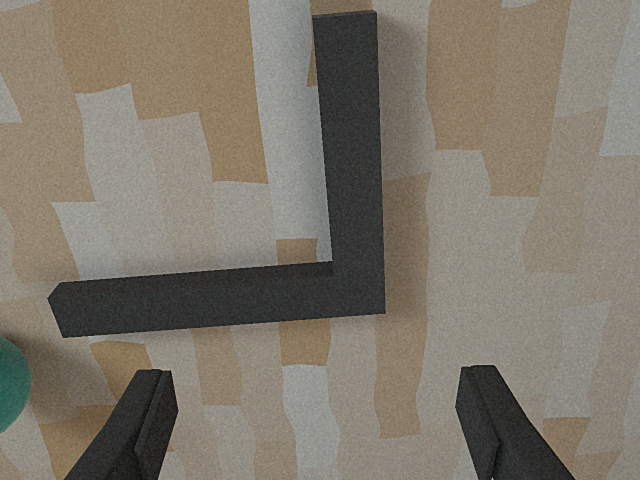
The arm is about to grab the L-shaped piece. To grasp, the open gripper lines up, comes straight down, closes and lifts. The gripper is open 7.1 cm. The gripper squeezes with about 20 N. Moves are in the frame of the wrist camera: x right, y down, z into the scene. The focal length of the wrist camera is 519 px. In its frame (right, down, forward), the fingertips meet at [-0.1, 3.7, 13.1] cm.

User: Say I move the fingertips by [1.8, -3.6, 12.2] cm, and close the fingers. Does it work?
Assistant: Yes

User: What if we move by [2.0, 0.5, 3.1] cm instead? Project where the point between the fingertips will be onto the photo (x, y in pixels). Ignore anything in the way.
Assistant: [381, 376]

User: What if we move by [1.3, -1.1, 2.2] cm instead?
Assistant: [361, 328]

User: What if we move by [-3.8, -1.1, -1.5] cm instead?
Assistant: [145, 356]

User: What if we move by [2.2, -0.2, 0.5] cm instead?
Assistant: [403, 374]
